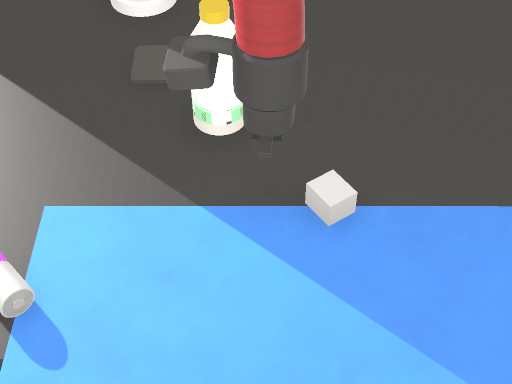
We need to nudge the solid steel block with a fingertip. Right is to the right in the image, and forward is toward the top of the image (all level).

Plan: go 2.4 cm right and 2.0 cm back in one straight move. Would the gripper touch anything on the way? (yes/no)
no
